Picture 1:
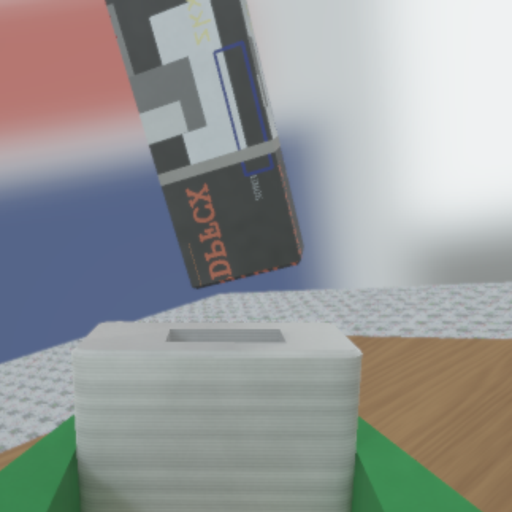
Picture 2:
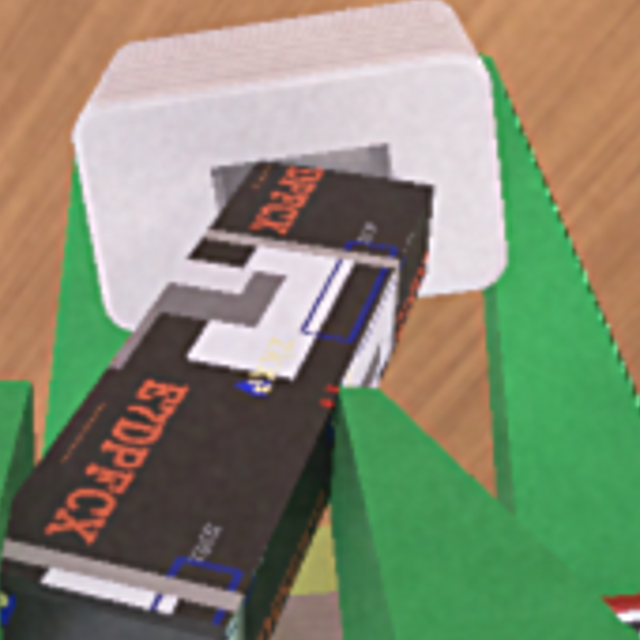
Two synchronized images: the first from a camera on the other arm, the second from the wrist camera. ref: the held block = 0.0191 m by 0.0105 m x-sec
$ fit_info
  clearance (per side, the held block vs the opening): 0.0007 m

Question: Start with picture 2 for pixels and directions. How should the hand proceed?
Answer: Swing the held block's tail end 16° to the right and 8° toward the viewer, pivoting on its tip. Roll it 11° anticlockwise, as seen from its tail end. Shift the held block 4.1 mm to the left and 2.1 mm away from the viewer. Then guide it straight in.
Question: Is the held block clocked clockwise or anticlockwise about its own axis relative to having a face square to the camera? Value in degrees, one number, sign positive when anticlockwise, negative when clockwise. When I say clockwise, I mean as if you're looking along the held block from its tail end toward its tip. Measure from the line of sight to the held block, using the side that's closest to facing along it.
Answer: +23
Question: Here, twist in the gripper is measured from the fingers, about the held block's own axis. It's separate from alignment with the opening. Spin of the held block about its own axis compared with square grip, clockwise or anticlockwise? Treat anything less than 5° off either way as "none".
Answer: none
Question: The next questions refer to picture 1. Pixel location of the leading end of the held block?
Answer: [249, 270]
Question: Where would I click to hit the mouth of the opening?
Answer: [225, 335]
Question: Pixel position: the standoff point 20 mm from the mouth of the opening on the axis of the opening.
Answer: [226, 218]
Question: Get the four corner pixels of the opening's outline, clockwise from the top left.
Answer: [170, 329], [279, 329], [286, 342], [165, 342]
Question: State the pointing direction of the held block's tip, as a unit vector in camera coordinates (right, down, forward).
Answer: [0.29, 0.89, 0.35]
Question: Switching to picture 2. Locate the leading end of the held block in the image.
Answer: [343, 213]
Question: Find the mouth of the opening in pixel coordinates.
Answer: [305, 205]
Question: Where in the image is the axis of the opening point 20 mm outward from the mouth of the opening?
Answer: [307, 261]
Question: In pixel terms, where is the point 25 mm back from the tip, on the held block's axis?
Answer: [280, 326]
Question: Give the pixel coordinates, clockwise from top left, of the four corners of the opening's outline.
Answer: [210, 167], [389, 143], [400, 242], [225, 264]
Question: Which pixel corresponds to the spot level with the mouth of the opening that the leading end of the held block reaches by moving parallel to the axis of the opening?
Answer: [340, 185]
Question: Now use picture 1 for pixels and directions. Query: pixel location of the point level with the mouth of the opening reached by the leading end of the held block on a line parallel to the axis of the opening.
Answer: [248, 333]
